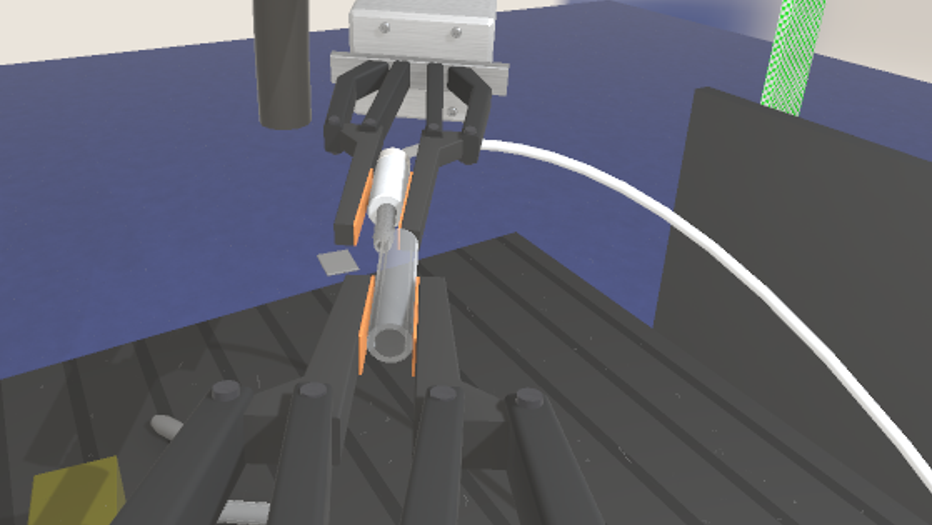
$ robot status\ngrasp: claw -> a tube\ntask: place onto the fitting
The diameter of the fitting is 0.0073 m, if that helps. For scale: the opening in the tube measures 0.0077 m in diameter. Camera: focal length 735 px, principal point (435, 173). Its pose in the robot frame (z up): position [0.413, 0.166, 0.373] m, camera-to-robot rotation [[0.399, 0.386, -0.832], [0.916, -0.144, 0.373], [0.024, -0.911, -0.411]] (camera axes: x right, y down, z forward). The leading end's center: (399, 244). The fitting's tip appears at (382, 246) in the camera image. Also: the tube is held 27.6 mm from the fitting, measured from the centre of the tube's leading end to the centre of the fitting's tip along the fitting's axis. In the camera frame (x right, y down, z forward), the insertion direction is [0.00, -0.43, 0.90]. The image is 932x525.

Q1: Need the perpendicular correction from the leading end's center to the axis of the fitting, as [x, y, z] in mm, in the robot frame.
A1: [-3.1, -6.2, -17.3]
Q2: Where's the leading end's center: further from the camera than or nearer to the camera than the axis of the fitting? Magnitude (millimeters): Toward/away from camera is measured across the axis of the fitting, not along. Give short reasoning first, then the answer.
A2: Leading end at (399, 244), fitting at (382, 246)
Gap along the axis ≈ 27.6 mm
Pushed straight on, it lands at (403, 200)
Its miss has a component of 47.3 px nearer to the camera
Scale that way ≈ 2.64 px/mm
Offset = 47.3 / 2.64 = 17.9 mm
Answer: 17.9 mm nearer
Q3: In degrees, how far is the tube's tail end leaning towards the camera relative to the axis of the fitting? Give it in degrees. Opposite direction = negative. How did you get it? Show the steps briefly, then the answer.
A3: Leading end at (399, 244)
30 mm back along its center line: (394, 300)
If it were straight, that would be at (394, 305)
The difference has a component of 5.3 px nearer to the camera
At about 3.25 px/mm, that's 5.3 / 3.25 = 1.6 mm
Its tail end leans asin(1.6 / 30) = 3° that way, so its leading end points further from the camera
Answer: 3
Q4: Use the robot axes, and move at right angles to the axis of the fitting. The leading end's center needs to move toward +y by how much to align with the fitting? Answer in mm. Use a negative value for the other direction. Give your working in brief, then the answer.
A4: Move to the right ≈ -5.3 mm, along [0.40, 0.91, -0.09]
Move further from the camera ≈ 17.9 mm, along [-0.06, -0.08, -1.00]
y: -5.3 × 0.91 + 17.9 × -0.08 = -6.3 mm
Answer: -6.3
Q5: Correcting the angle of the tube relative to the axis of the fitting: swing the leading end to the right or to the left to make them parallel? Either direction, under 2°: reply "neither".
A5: neither
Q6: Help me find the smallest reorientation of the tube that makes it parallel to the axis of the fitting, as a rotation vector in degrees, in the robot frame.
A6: [1, 3, 0]
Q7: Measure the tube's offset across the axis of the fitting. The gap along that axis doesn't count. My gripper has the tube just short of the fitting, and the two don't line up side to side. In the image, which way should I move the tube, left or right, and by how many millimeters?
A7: Left, 5.3 mm
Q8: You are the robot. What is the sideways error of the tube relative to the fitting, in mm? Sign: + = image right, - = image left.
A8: +5.3 mm
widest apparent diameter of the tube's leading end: 37 px
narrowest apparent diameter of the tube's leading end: 33 px
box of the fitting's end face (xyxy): [374, 238, 390, 253]
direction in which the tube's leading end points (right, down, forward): [0.00, -0.38, 0.92]
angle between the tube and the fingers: 9°
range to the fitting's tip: 24.8 cm
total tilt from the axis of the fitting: 3°
